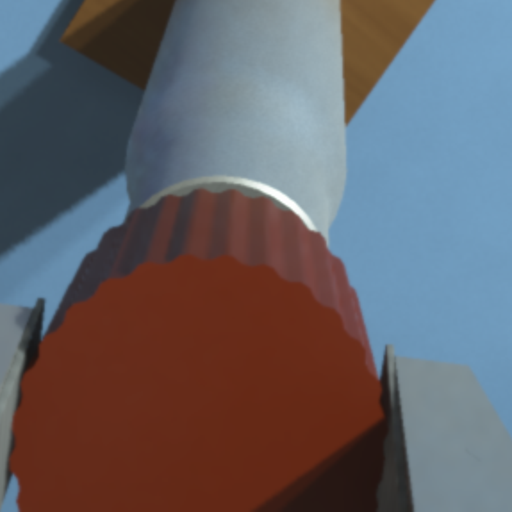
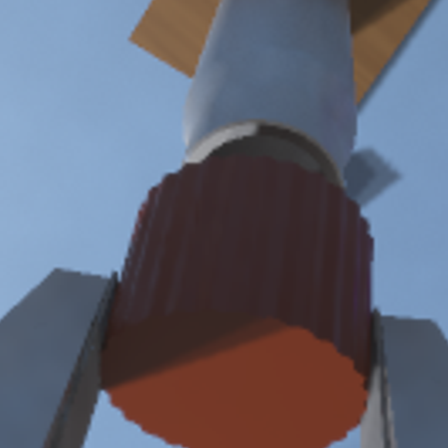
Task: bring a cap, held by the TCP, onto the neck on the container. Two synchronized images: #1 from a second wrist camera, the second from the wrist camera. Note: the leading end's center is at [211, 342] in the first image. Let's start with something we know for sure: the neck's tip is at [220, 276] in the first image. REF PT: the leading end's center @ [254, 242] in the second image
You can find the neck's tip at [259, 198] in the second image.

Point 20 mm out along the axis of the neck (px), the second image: [249, 279]
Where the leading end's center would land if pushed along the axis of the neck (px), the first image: [220, 276]
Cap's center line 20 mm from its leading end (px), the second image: [234, 371]
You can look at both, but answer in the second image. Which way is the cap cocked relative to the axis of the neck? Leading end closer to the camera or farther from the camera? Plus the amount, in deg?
Closer, 16°
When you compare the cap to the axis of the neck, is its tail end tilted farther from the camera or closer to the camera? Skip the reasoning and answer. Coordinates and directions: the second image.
Farther
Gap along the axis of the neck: 0.0114 m
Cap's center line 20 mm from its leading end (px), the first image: [201, 428]
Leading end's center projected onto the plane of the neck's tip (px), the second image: [259, 198]
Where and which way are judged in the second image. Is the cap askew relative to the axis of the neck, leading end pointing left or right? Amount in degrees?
Right, 1°
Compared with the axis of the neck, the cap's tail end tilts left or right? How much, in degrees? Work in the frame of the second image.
Left, 1°
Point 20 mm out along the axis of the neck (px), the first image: [202, 401]
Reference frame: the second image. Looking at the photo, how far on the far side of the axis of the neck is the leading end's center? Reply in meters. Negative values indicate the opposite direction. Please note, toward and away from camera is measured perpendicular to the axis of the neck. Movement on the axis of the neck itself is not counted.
+0.0001
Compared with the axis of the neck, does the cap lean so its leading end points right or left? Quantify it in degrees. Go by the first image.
Left, 1°
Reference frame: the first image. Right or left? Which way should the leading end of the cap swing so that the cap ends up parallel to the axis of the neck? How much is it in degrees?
Right, 1°
